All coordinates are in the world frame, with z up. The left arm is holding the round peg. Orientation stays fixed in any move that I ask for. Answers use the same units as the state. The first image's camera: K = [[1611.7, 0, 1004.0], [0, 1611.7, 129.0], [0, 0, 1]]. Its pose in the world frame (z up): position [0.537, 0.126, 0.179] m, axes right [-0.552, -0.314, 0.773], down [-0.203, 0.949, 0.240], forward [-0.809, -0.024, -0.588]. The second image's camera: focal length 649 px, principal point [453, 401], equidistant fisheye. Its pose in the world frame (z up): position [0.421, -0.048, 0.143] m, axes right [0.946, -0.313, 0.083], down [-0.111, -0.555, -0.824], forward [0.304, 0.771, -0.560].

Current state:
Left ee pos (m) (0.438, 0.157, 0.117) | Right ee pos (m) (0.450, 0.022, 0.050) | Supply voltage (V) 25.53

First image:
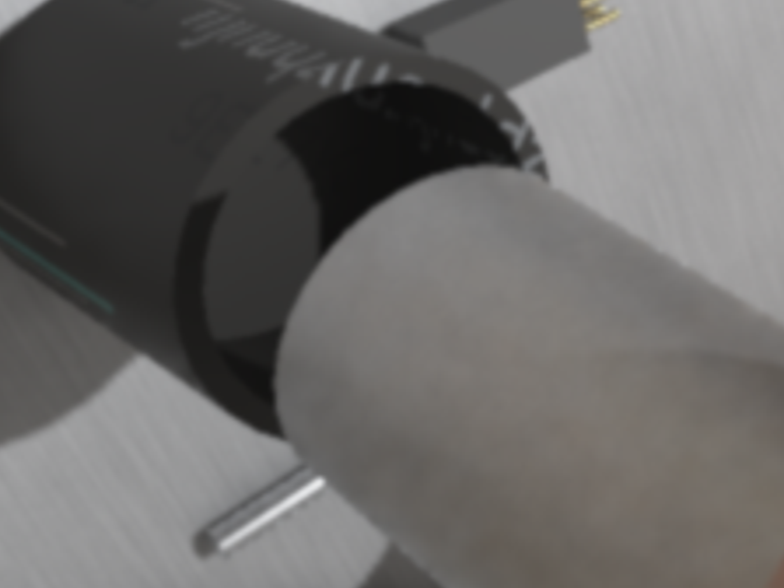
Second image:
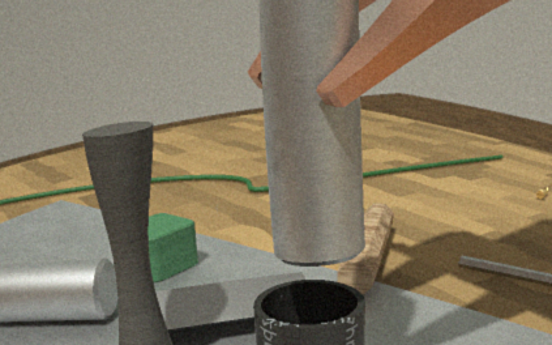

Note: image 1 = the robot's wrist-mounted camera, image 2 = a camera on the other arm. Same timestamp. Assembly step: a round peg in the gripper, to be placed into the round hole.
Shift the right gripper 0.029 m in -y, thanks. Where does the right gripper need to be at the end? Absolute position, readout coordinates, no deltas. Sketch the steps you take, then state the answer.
Now at (0.450, 0.022, 0.050)
Move by (0.000, -0.029, 0.000)
x: 0.450 + 0.000 = 0.450
y: 0.022 - 0.029 = -0.007
z: 0.050 + 0.000 = 0.050
So: (0.450, -0.007, 0.050)
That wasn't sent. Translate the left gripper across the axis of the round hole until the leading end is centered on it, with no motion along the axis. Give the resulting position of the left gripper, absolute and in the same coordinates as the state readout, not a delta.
(0.434, 0.155, 0.117)
